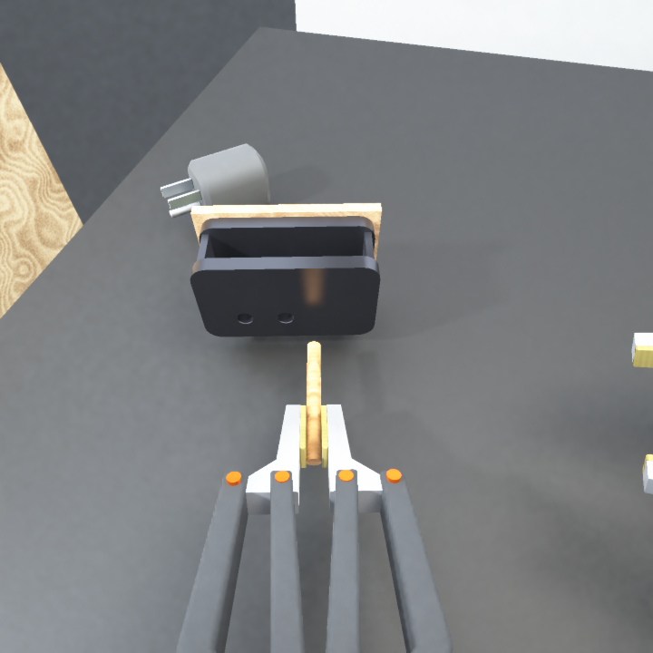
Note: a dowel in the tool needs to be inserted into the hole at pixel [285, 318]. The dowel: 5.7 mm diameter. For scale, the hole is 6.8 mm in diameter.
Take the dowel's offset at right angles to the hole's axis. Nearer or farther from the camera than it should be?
farther
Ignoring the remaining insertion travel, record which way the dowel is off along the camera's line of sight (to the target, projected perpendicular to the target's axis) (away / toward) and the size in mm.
Away, 4 mm
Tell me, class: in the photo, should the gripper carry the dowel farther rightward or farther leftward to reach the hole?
It should carry it farther leftward.
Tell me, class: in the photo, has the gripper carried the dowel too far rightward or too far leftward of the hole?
It has carried it too far rightward.
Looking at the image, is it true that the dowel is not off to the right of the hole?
No
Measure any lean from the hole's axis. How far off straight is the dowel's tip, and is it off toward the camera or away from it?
2°, away from the camera
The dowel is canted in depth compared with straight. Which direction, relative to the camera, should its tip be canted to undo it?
Toward the camera
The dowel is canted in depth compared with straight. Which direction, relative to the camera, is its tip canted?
Away from the camera
